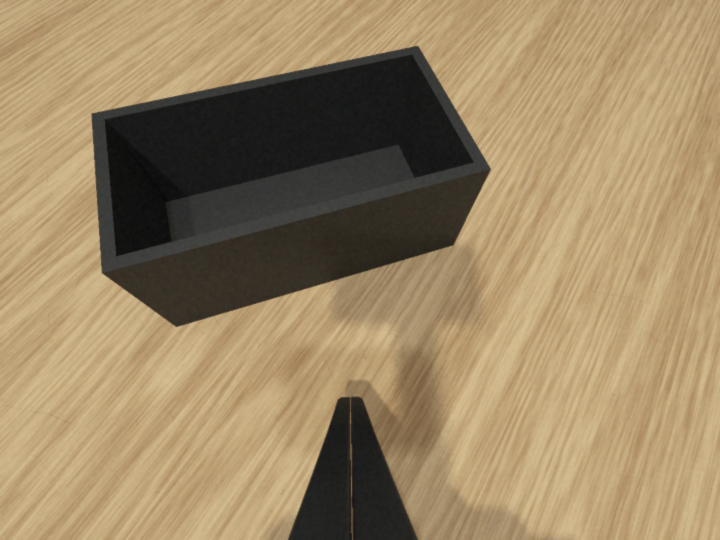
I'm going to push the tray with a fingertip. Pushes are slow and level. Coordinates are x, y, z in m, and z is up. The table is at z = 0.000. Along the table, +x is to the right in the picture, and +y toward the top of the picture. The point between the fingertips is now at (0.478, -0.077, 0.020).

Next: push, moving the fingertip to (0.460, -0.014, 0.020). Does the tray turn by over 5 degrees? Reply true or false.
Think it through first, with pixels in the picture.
The push goes from (350, 401) to (302, 227).
In the picture, it goes mostly up.
The center of mass is at (297, 195).
The push's line passes through the center of mass.
Pushing up, through the center of mass, slides it with almost no turn.
Answer: false
